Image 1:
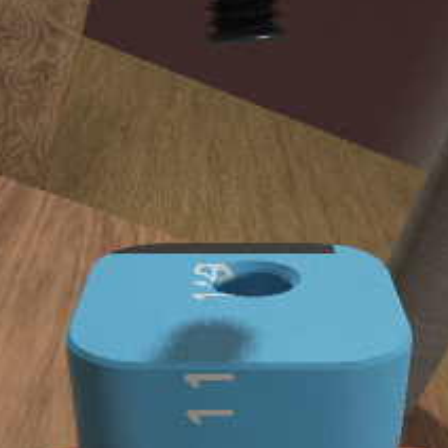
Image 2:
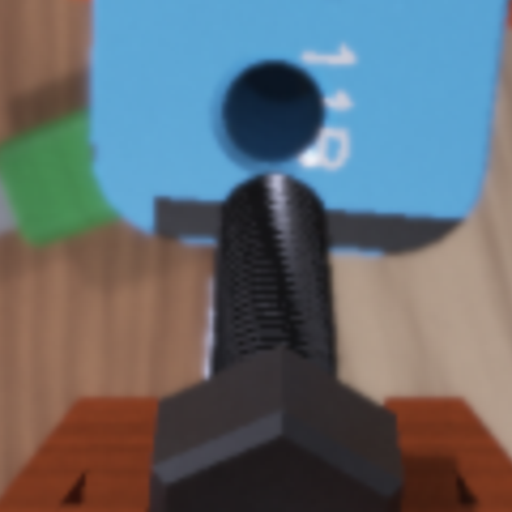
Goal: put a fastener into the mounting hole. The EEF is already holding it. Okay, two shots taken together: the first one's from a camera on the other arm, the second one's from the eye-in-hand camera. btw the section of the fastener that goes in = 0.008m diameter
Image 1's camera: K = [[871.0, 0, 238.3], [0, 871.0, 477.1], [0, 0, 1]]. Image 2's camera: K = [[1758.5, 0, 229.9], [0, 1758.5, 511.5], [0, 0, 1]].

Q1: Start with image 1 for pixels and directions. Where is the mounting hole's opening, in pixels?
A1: (252, 277)
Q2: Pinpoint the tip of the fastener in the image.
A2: (245, 40)
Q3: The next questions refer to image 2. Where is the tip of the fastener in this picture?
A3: (272, 223)
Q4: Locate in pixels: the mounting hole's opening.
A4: (273, 114)
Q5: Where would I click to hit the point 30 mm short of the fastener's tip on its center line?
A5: (272, 427)
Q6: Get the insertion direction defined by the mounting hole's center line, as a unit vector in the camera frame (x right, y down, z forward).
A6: [0.06, -0.43, 0.90]
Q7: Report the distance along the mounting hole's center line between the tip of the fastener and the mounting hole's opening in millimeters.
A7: 22 mm
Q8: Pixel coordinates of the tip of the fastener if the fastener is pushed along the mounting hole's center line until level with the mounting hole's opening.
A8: (282, 146)
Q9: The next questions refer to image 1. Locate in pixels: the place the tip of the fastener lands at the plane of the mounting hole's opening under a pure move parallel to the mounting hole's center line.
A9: (244, 269)
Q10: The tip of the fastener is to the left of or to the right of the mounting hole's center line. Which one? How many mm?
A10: Left, 1 mm
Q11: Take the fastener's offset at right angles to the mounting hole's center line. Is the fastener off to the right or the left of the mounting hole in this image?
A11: The left
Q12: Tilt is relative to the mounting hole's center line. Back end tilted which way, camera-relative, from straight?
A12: Away from the camera.
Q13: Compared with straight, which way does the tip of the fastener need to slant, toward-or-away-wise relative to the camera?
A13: Away from the camera
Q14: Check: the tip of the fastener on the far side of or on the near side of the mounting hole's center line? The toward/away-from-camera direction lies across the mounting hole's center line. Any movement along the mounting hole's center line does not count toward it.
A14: Far side
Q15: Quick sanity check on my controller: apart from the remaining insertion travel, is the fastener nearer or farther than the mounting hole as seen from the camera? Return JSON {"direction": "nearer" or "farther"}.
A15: {"direction": "farther"}
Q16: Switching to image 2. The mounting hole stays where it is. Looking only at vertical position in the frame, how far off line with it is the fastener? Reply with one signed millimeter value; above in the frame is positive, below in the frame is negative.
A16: -3 mm
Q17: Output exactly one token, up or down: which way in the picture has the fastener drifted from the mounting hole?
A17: down
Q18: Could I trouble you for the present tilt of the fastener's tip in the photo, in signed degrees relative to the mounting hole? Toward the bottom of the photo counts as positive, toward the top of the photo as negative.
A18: -6°
